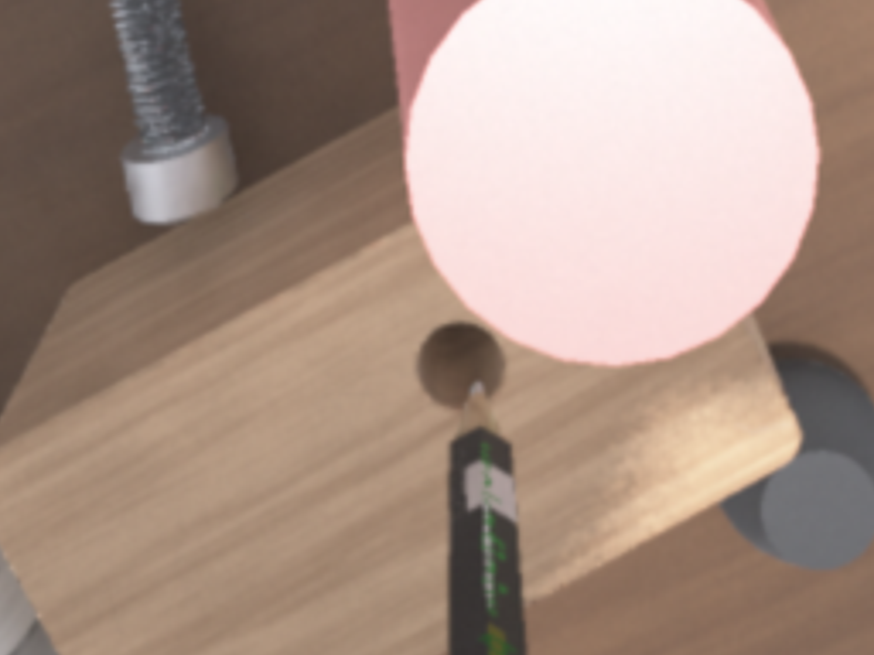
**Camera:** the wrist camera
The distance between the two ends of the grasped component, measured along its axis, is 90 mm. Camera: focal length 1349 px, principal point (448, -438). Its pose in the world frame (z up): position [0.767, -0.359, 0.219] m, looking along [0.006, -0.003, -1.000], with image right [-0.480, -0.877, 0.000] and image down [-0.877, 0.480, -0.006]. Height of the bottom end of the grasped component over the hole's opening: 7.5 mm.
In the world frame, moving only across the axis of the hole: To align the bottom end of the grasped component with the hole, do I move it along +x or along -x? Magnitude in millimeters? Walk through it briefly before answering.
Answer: Move right ≈ -1.9 mm, along [-0.46, -0.89, 0.00]
Move farther from the camera ≈ 2.3 mm, along [-0.89, 0.46, 0.00]
x: -1.9 × -0.46 + 2.3 × -0.89 = -1.2 mm
Answer: 1.2 mm -x

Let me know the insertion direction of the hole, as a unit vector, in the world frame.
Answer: [0.00, 0.00, -1.00]

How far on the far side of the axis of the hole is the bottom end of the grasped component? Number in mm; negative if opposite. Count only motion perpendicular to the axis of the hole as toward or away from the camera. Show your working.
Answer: Leading end at (477, 385), hole at (460, 367)
Gap along the axis ≈ 7.5 mm
Pushed straight in, it lands at (475, 348)
Its miss has a component of 18.7 px closer to the camera
Scale that way ≈ 8.16 px/mm
Offset = 18.7 / 8.16 = 2.3 mm
Answer: -2.3

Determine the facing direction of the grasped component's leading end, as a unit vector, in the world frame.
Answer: [0.00, 0.00, -1.00]

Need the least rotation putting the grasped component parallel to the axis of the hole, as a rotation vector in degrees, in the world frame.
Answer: [0, 0, 0]

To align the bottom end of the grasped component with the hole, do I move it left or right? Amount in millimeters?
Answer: 1.9 mm left

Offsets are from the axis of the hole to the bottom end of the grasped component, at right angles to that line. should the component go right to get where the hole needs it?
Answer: no

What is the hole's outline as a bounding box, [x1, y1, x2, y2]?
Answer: [416, 323, 504, 411]

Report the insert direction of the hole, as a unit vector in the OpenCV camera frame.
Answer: [0.00, 0.01, 1.00]

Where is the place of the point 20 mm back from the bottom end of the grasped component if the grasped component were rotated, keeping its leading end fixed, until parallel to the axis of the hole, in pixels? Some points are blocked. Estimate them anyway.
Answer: (481, 502)
